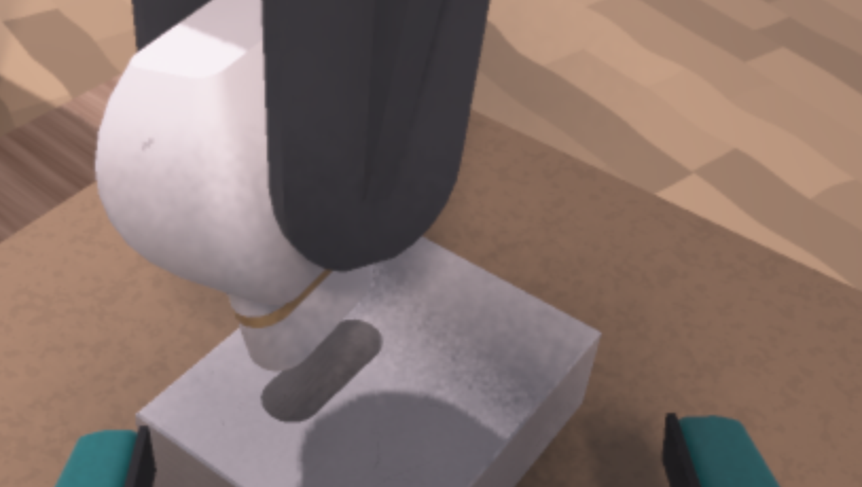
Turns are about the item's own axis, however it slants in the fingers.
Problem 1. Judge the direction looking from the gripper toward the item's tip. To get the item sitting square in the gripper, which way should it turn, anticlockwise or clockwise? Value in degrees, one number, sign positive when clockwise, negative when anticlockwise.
21

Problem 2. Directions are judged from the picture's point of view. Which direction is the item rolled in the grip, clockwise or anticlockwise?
anticlockwise
